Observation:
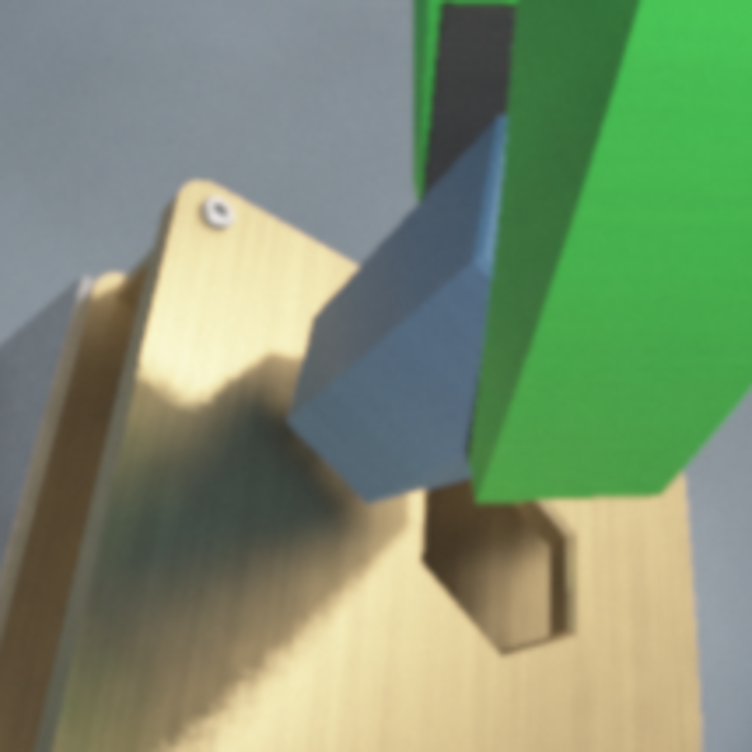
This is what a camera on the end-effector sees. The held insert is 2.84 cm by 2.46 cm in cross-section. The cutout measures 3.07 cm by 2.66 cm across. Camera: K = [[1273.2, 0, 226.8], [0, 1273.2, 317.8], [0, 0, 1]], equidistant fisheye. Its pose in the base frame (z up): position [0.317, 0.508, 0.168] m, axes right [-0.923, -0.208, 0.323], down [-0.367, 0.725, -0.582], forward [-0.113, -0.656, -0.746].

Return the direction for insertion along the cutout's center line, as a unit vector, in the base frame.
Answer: [0.24, 0.02, -0.97]
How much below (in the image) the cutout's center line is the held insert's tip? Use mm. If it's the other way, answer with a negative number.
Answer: -24.4
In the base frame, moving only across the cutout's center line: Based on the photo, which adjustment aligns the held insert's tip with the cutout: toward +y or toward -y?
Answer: +y
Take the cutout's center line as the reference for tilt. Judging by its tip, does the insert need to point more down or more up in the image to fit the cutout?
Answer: down
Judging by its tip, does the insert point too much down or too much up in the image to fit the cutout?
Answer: up
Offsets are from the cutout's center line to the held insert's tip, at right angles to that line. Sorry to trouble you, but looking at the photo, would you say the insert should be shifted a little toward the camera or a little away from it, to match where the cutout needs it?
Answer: away
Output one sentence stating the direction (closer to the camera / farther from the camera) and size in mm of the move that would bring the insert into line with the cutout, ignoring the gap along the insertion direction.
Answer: Move it 11.8 mm farther from the camera.
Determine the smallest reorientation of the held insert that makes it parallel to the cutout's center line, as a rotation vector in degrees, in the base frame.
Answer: [20, -13, 5]
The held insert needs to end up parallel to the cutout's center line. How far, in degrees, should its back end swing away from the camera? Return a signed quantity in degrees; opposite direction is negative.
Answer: 24
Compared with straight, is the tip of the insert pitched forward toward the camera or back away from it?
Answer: The tip is pitched back away from the camera.
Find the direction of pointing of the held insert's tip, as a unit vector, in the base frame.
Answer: [0.00, -0.33, -0.94]
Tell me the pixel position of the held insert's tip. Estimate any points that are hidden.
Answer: (389, 398)
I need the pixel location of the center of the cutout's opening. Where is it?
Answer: (503, 547)
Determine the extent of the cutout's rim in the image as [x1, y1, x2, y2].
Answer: [426, 455, 572, 646]
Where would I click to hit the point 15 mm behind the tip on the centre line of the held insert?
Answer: (435, 365)
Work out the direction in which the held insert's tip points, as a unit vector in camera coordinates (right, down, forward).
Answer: [-0.24, 0.31, 0.92]
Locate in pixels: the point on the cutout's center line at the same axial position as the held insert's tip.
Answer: (537, 528)
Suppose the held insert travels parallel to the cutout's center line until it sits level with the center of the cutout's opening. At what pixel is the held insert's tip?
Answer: (357, 421)
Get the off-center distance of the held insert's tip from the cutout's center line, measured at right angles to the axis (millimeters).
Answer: 27.1 mm
